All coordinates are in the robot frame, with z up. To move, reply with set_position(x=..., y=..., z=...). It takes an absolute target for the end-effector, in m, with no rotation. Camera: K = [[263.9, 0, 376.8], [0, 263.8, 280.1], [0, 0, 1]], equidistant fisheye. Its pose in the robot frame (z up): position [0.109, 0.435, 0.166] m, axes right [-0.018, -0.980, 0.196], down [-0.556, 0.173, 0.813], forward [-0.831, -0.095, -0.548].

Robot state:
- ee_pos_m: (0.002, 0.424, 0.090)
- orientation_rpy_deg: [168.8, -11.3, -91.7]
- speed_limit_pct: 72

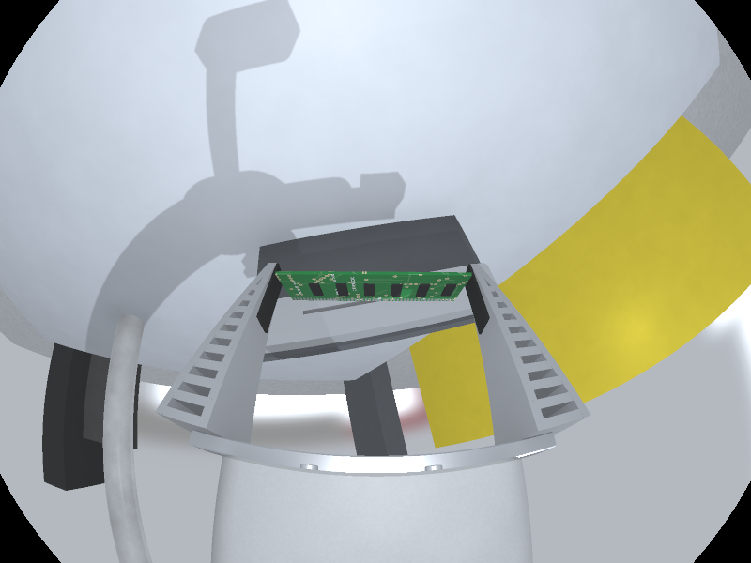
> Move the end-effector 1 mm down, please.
set_position(x=0.002, y=0.424, z=0.089)

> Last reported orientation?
[168.8, -11.3, -91.7]
